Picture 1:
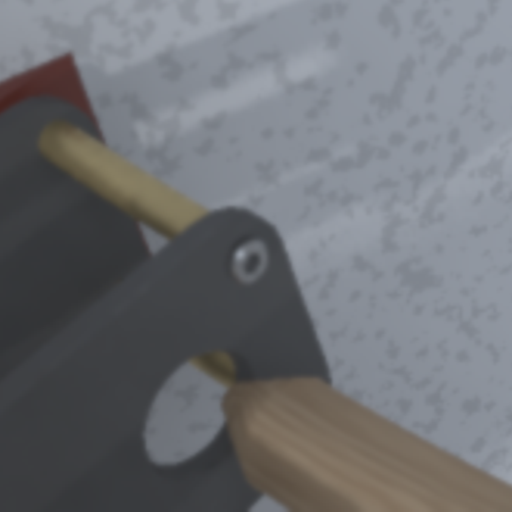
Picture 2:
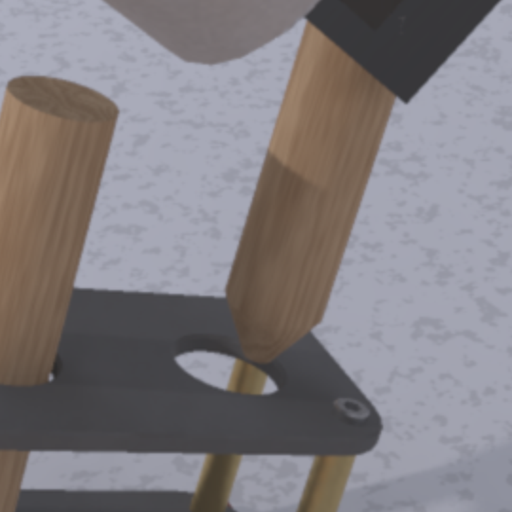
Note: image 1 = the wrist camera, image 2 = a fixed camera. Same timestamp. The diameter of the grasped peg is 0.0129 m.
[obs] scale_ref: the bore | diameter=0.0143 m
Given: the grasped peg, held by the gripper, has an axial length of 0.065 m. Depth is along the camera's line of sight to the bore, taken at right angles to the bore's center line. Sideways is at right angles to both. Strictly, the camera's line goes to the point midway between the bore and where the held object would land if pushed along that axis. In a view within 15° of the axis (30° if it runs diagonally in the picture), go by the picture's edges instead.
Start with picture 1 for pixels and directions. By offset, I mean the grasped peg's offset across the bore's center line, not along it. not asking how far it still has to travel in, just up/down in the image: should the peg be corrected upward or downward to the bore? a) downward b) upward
a
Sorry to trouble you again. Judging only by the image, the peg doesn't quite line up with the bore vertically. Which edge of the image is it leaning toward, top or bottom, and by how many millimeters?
Top, 3.4 mm
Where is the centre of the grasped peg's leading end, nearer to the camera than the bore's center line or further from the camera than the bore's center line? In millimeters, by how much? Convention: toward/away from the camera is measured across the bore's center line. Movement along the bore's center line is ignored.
further, 1.2 mm
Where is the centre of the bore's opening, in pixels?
[202, 416]
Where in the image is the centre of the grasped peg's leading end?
[234, 398]
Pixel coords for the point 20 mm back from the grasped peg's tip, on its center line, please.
[386, 493]
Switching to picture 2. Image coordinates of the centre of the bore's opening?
[229, 363]
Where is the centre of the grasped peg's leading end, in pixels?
[257, 355]
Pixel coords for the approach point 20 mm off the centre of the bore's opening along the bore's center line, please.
[272, 222]
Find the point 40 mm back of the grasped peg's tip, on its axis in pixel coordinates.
[349, 67]
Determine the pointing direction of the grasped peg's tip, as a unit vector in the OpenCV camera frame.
[-0.28, 0.87, 0.40]
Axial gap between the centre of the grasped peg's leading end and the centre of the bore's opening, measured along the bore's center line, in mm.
1.2 mm
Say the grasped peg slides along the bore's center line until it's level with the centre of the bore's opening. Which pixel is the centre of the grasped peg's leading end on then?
[254, 364]
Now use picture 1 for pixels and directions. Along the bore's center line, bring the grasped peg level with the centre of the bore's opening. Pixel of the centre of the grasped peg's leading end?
[225, 393]
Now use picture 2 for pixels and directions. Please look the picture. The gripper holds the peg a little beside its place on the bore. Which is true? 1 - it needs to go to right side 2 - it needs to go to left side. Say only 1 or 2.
2
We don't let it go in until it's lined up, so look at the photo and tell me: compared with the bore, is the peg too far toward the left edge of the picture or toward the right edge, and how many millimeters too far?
Toward the right edge, 3.1 mm
